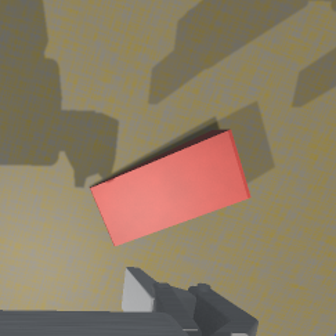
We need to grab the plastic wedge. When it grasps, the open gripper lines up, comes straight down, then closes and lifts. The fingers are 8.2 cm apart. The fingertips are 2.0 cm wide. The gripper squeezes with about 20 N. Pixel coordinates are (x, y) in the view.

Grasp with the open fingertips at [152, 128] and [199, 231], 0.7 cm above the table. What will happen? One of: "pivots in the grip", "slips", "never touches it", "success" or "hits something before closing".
success
